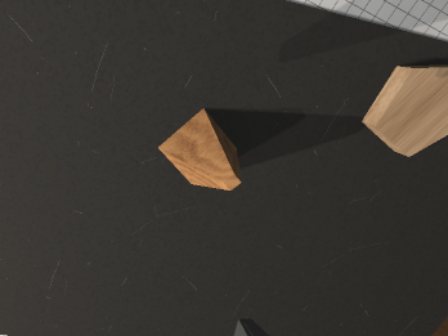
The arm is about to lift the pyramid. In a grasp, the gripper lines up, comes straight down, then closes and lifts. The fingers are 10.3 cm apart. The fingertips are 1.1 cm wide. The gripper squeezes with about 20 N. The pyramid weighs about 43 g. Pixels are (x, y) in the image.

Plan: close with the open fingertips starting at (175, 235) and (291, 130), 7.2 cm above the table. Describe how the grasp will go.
It's held firmly, and lifts cleanly.
